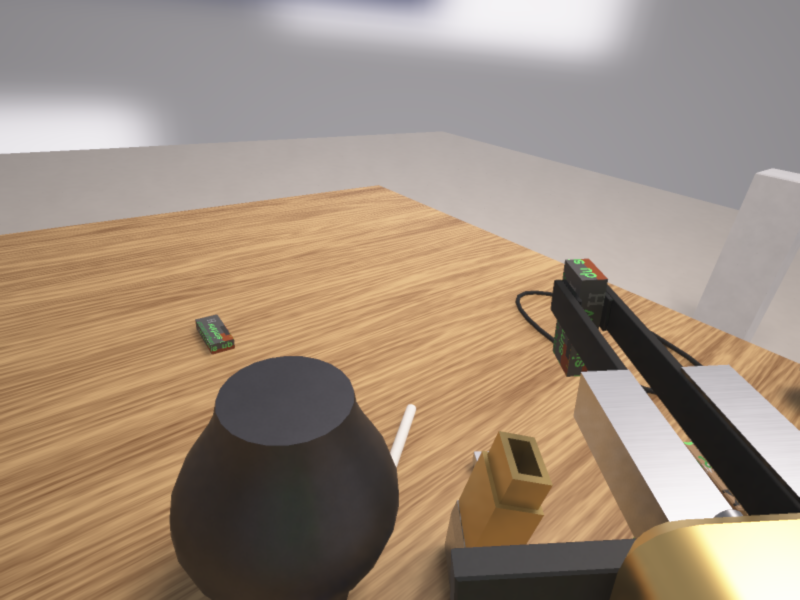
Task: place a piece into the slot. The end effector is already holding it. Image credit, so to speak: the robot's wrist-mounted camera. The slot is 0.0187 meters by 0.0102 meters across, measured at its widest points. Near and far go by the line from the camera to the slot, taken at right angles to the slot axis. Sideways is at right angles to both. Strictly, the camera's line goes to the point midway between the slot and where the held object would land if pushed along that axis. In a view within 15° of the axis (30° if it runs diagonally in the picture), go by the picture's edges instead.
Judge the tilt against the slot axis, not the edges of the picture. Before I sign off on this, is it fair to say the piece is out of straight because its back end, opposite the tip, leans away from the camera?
No
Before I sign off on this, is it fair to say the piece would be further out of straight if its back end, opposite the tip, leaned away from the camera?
No
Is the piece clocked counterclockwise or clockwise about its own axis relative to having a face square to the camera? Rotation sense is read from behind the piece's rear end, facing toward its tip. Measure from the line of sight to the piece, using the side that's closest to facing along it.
Counterclockwise
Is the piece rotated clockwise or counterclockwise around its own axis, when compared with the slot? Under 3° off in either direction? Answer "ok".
ok
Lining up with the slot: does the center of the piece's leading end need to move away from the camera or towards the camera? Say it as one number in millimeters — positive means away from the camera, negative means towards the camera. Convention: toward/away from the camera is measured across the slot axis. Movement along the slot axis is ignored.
-19.8
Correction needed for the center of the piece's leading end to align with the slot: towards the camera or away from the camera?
Towards
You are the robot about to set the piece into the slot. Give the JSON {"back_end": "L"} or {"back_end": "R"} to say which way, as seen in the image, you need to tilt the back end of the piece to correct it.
{"back_end": "R"}
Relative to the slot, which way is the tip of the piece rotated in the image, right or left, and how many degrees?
Right, 14 degrees
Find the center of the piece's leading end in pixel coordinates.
x=570, y=362
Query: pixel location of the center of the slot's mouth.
x=524, y=456
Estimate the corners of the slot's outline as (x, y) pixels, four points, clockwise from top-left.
x=507, y=437, x=529, y=441, x=542, y=477, x=518, y=473
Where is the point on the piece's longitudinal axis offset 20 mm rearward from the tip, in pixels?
x=577, y=320
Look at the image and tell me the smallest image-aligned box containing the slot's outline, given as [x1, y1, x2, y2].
[507, 437, 542, 477]
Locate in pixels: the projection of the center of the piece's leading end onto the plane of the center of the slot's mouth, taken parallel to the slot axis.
x=534, y=430
